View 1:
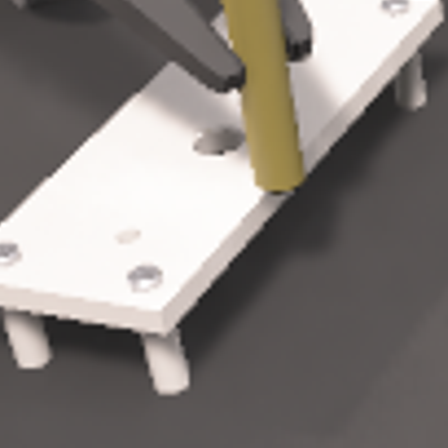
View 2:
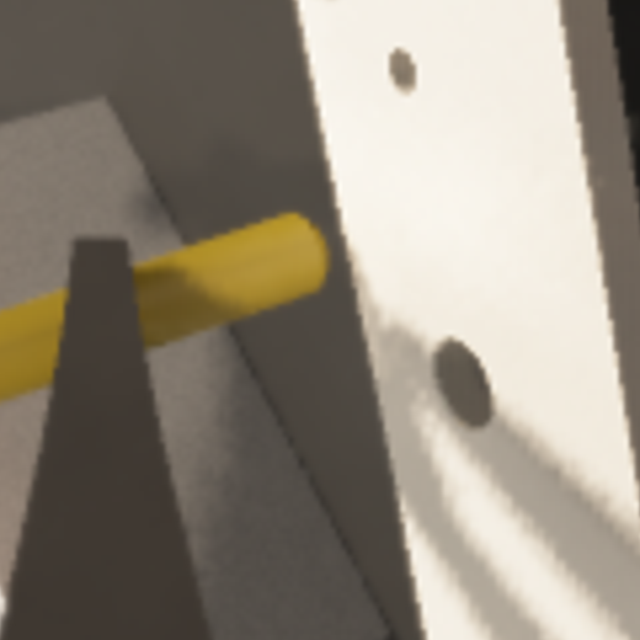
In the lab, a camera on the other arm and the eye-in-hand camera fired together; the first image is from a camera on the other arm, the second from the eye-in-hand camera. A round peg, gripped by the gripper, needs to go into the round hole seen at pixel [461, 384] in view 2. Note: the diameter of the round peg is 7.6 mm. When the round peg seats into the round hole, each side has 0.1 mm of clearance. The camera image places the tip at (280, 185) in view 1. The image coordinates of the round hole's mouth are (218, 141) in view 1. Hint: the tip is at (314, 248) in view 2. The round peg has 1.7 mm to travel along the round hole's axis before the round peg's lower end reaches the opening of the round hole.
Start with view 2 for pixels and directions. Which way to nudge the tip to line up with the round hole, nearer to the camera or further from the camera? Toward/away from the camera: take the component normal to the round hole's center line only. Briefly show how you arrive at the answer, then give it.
View 2: tip at (314, 248), round hole at (461, 384)
View 1: tip at (280, 185), round hole at (218, 141)
Let g be the gap along the axis, d the offset away from view 2's camera, and s the offset downward in view 2
s ≈ -15.5 mm
In view 2 it looks 7.9 mm out along the axis: 0.86 g + 0.52 d + 0.04 s = 7.9
In view 1 it looks 7.3 mm across the axis (right is positive): 0.94 d + 0.35 s = 7.3
Solving: g = 1.7 mm, d = 13.5 mm
So: nearer
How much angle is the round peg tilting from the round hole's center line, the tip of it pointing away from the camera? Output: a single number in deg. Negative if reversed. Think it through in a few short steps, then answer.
If it were straight, the round peg would be seen about 62° from end-on
It's seen about 64° from end-on
Its back end leans 64 - 62 = 2° further from the camera, so its tip points nearer to the camera
So: -2
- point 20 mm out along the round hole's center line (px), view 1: (192, 25)
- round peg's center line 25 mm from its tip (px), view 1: (255, 33)
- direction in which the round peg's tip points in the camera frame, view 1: [0.01, 0.81, 0.58]
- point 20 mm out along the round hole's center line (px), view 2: (255, 461)
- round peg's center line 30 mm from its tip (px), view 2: (13, 352)
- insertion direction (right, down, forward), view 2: [0.88, -0.30, 0.36]
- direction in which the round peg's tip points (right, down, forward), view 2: [0.89, -0.32, 0.32]
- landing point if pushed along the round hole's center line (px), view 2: (330, 243)
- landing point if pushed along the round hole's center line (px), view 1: (282, 195)
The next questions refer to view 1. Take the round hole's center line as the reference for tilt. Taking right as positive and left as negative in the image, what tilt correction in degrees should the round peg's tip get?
2°
